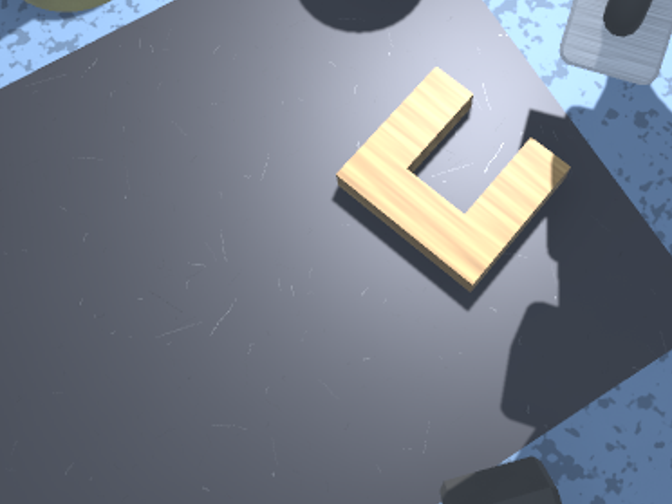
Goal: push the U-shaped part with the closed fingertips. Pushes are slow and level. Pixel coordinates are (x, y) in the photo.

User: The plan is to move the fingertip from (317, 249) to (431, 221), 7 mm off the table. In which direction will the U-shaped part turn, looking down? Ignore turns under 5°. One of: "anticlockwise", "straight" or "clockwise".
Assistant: anticlockwise
